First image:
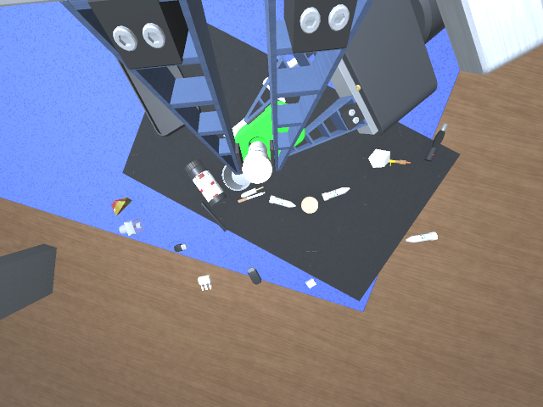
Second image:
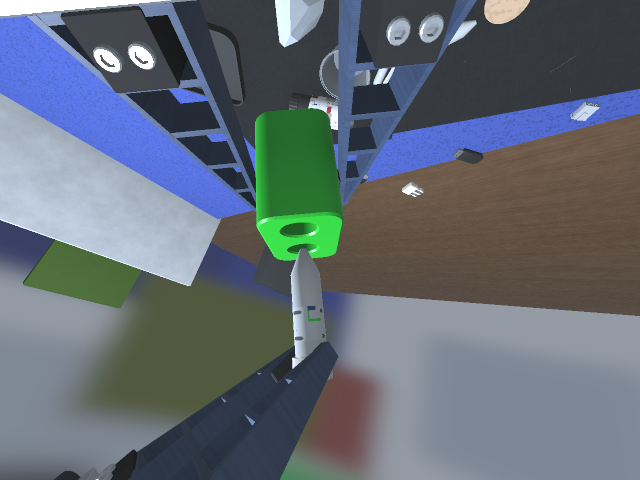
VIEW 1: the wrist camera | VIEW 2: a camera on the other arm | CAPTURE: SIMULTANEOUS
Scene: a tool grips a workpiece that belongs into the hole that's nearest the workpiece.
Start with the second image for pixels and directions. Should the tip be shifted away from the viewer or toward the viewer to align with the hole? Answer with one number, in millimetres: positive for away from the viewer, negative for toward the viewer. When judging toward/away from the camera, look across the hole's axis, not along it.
0.1
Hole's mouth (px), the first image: (258, 147)
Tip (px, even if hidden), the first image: (258, 147)
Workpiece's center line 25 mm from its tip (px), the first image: (257, 154)
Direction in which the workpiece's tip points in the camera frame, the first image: [-0.05, -0.46, 0.89]
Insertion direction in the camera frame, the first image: [-0.05, -0.46, 0.89]
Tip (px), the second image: (303, 249)
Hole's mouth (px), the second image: (303, 249)
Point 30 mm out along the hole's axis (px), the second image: (308, 310)
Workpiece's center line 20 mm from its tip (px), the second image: (306, 289)
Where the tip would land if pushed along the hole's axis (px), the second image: (303, 249)
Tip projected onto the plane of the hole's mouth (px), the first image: (258, 146)
